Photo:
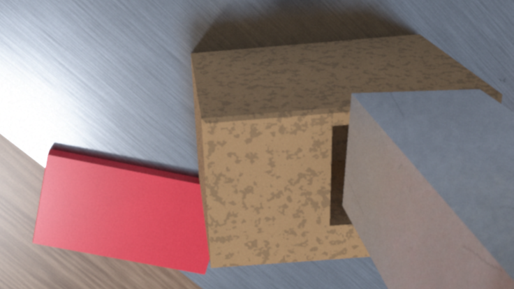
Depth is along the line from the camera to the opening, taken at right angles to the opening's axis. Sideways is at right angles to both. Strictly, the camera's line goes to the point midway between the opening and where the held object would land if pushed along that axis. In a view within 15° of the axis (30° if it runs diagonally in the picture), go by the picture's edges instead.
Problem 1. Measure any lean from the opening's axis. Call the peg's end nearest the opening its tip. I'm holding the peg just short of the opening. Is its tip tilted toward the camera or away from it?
Away from the camera.
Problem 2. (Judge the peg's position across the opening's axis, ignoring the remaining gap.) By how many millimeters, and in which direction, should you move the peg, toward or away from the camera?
11.1 mm away from the camera
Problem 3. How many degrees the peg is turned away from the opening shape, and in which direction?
3° clockwise
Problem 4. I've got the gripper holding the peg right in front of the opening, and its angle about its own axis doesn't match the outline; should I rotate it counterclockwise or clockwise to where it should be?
Rotate it 3° counterclockwise.
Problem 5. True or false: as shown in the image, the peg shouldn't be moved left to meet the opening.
False
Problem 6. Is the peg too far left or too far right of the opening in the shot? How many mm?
Right, 8.4 mm
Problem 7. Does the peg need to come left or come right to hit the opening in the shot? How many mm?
Left, 8.4 mm
